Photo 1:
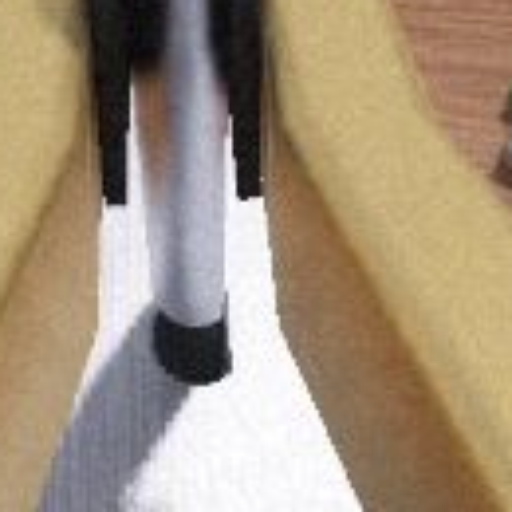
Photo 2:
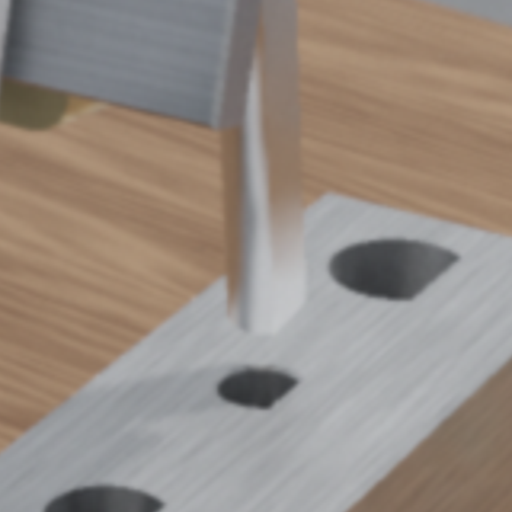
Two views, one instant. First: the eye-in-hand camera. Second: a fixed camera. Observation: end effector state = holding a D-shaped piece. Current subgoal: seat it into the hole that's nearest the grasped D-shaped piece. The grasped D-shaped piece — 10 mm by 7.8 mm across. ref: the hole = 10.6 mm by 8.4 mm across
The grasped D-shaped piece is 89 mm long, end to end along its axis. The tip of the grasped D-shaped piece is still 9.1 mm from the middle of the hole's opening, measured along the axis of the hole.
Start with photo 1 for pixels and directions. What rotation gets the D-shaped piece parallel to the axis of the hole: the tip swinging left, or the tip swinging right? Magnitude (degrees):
0 degrees

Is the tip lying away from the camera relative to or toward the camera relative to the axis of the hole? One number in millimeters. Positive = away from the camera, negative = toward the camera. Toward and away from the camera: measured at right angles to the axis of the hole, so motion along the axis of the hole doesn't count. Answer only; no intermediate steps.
1.9

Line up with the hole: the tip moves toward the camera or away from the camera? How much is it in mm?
1.9 mm toward

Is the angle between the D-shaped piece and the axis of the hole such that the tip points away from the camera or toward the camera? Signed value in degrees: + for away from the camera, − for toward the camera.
6
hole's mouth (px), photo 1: [198, 332]
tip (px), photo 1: [195, 278]
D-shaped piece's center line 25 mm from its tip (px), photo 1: [193, 187]
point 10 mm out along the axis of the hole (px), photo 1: [197, 292]
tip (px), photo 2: [269, 312]
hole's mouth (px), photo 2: [261, 386]
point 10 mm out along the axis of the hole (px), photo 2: [262, 312]
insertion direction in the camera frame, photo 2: [0.04, 0.91, 0.41]
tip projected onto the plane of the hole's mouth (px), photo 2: [267, 379]
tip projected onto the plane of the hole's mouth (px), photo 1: [196, 314]
